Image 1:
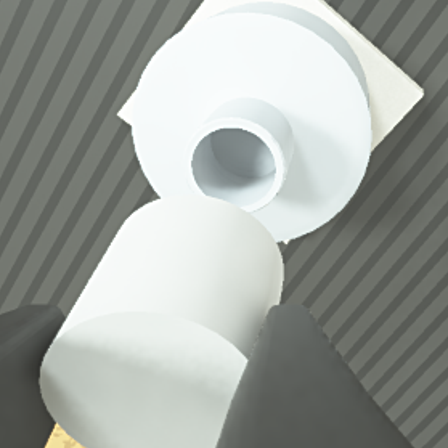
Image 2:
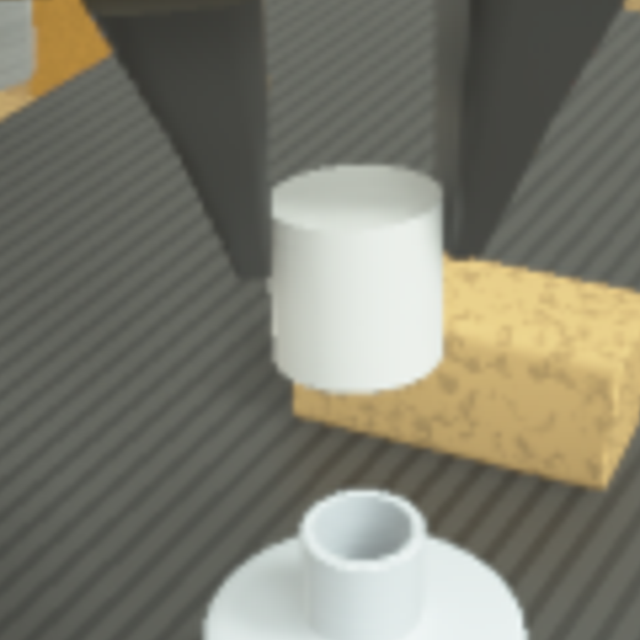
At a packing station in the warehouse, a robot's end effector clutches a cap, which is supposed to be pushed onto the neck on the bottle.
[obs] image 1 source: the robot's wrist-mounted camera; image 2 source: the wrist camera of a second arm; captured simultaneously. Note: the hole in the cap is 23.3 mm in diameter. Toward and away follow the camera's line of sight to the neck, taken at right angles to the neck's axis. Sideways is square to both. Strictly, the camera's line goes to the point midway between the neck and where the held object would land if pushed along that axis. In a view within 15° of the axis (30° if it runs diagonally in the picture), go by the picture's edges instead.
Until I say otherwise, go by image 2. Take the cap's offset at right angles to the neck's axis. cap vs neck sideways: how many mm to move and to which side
1 mm, right
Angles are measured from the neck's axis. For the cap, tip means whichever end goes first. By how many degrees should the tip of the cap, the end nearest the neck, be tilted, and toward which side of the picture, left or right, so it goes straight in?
2° to the left
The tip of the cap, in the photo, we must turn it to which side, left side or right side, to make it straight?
left
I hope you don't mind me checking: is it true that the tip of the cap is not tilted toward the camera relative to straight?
No
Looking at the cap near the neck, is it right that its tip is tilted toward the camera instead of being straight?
Yes
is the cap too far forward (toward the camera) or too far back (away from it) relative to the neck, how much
too far back, 6 mm
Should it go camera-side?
Yes.
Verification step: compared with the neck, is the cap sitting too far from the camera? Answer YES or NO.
YES
